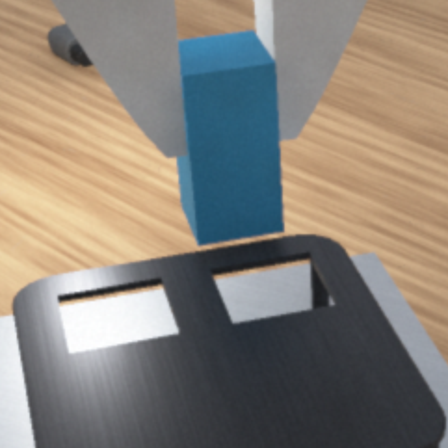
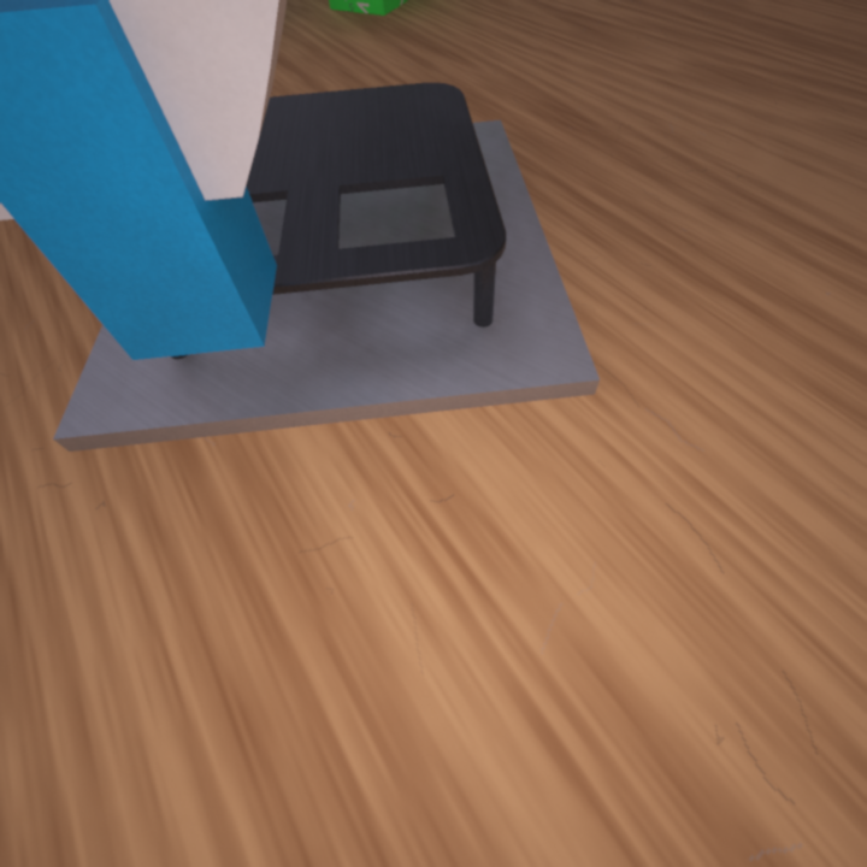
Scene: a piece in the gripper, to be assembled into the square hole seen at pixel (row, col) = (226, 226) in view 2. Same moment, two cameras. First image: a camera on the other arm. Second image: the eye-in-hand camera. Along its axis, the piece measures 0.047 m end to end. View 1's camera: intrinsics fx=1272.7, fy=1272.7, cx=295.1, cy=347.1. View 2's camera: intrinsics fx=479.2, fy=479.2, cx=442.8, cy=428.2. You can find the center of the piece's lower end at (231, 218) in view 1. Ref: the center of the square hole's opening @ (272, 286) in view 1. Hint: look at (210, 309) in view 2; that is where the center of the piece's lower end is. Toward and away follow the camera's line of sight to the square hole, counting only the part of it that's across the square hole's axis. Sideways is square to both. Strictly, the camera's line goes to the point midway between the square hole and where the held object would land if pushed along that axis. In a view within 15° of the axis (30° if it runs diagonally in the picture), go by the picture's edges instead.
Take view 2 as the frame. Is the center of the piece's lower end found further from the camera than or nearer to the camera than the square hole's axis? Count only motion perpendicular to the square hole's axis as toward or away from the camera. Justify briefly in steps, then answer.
View 2: lower end at (210, 309), square hole at (226, 226)
View 1: lower end at (231, 218), square hole at (272, 286)
Let g be the gap along the axis, d the offset away from view 2's camera, and s the offset to the right in view 2
s ≈ -10.6 mm
In view 2 it looks -12.5 mm out along the axis: 0.88 g + 0.48 d + 0.02 s = -12.5
In view 1 it looks 18.6 mm out along the axis: 0.85 g - 0.42 d - 0.32 s = 18.6
Solving: g = 2.8 mm, d = -30.6 mm
Answer: nearer

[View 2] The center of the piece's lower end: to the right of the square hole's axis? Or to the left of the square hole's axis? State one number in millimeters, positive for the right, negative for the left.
-10.6

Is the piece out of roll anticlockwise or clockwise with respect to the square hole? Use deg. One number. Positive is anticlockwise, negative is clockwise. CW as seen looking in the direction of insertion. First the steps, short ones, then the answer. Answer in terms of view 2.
Across its lower end, its midline runs from (148, 315) to (271, 303)
Matched to the square hole, that would run from (148, 315) to (271, 303)
So it's rolled about 0°
Answer: 0

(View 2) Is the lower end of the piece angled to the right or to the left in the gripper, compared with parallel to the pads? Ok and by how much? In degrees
0°
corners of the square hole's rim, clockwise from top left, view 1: (210, 269), (309, 251), (338, 304), (233, 323)
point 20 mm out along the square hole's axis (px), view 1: (268, 215)
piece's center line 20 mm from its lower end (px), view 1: (226, 150)
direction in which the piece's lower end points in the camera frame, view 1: [0.04, 0.82, 0.57]
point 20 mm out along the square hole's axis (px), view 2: (185, 134)
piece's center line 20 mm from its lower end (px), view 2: (153, 210)
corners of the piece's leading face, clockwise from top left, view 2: (162, 276), (276, 265), (264, 346), (132, 360)
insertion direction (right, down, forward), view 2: [0.04, 0.57, 0.82]
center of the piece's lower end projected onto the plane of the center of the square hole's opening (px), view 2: (216, 320)
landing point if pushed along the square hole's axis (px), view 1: (232, 227)

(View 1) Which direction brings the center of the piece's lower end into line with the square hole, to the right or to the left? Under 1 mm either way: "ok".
right

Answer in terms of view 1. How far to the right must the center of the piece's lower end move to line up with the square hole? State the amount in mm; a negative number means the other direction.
+9.4
